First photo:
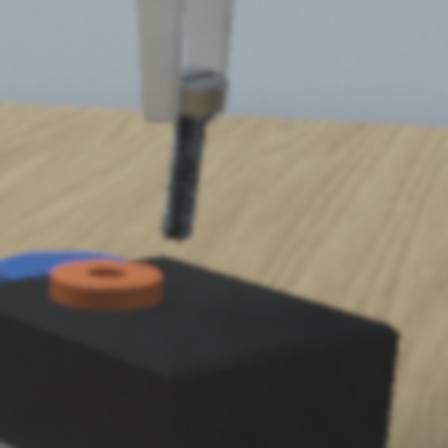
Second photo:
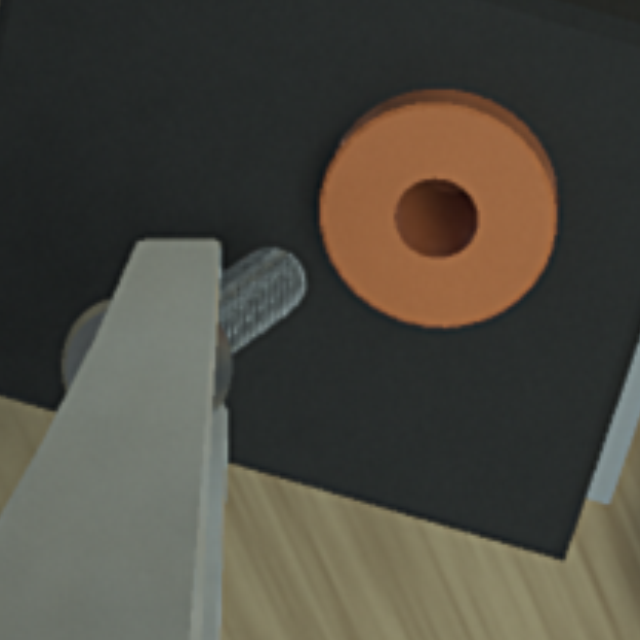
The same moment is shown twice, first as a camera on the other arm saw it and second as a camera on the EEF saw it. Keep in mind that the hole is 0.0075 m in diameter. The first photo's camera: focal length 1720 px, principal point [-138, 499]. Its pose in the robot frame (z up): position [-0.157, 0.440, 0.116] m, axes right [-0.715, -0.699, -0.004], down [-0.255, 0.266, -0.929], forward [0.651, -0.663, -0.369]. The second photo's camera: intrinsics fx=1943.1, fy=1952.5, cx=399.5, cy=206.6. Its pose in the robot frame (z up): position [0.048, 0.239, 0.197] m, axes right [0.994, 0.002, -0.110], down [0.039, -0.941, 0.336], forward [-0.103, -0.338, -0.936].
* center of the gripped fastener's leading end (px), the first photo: [175, 234]
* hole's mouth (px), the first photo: [106, 272]
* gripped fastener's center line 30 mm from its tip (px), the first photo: [196, 78]
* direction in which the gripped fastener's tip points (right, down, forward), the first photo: [-0.02, 0.83, 0.56]
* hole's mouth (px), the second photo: [436, 218]
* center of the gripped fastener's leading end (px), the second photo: [274, 280]
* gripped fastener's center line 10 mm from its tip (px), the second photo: [232, 308]
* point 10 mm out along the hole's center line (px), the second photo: [425, 259]
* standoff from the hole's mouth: 9 mm
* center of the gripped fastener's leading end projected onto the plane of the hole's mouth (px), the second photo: [290, 243]
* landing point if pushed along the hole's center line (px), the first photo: [172, 281]
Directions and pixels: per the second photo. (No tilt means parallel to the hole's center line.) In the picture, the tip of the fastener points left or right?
right
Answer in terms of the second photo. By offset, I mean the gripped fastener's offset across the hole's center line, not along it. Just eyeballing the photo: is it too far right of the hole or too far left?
It's too far left.
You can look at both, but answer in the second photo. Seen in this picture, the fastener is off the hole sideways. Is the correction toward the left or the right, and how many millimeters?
Toward the right, 11 mm
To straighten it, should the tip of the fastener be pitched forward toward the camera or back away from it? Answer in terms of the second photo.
The tip should be pitched forward toward the camera.
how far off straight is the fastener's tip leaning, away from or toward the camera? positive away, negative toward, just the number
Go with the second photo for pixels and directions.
+5°
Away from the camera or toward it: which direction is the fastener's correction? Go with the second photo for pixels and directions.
Toward the camera.
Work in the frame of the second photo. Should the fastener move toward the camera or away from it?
toward
